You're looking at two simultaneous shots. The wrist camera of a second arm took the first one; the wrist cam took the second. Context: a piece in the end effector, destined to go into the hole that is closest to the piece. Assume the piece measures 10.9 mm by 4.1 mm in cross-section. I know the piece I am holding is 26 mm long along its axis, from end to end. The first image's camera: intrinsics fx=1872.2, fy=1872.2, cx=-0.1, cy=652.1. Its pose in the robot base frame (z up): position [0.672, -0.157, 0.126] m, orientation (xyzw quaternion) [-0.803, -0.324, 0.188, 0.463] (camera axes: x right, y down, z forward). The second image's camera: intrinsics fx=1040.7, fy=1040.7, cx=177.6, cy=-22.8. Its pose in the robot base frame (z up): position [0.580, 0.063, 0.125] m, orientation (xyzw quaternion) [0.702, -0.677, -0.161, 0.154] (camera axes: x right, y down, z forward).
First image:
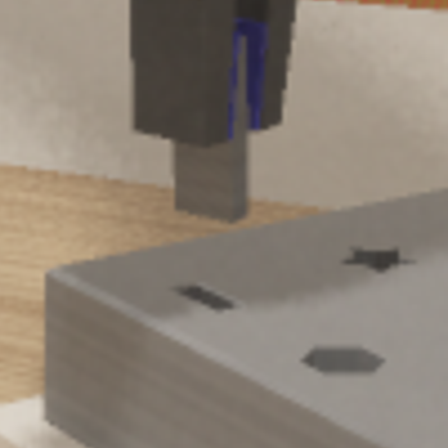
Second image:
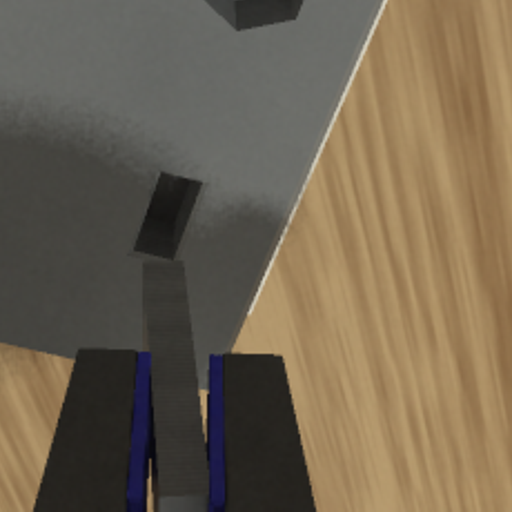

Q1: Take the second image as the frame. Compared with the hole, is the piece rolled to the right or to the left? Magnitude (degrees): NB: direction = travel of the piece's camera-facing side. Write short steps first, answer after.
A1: Across its tip, its midline runs from [142, 302] to [182, 300]
Matched to the hole, that would run from [143, 298] to [181, 304]
So it's rolled about 15° to the left
Answer: Left, 15 degrees
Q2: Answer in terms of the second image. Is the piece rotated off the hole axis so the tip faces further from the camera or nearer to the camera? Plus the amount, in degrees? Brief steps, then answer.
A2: If it were straight, the piece would be seen about 43° from end-on
It's seen about 45° from end-on
Its rear end leans 45 - 43 = 2° further from the camera, so its tip points nearer to the camera
Answer: Nearer, 2 degrees
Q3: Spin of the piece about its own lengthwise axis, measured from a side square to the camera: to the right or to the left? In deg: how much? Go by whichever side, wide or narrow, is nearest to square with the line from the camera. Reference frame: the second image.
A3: Right, 5 degrees
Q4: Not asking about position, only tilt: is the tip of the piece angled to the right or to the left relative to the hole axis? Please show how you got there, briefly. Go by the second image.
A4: Tip at [162, 301]
20 mm back along its center line: [177, 473]
If it were straight, that would be at [155, 469]
The difference has a component of 23.0 px to the right
At about 11.7 px/mm, that's 23.0 / 11.7 = 2.0 mm
Its rear end leans asin(2.0 / 20) = 6° that way, so its tip points to the left
Answer: Left
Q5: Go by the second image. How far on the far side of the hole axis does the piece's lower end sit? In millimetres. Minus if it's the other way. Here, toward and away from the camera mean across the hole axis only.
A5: 0.2
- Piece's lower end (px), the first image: [212, 213]
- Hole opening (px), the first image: [207, 296]
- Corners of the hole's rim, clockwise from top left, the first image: [172, 288], [197, 282], [244, 304], [218, 310]
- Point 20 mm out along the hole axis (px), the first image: [215, 165]
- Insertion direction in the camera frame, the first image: [0.00, 0.87, 0.50]
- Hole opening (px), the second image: [167, 219]
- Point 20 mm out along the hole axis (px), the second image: [161, 353]
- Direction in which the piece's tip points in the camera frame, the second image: [-0.08, -0.46, 0.88]
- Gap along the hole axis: 12.8 mm
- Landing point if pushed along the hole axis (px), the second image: [165, 221]
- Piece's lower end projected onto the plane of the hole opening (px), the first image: [207, 295]
